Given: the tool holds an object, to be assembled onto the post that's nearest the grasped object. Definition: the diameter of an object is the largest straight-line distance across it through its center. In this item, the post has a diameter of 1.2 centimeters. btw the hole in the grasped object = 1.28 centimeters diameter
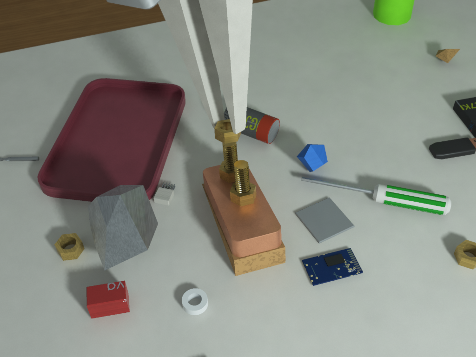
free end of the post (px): (229, 142)
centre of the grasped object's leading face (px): (227, 136)
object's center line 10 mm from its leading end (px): (227, 126)
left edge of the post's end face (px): (222, 142)
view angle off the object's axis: 56°
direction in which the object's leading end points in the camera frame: [0.02, 0.79, 0.61]
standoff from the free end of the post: 8.1 mm
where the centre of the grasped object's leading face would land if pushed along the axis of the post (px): (228, 144)
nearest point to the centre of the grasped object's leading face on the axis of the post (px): (228, 134)
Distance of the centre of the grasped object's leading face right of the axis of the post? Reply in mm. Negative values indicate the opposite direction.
-0.7
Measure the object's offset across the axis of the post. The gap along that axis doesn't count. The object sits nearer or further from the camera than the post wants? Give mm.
Nearer, 3.6 mm.
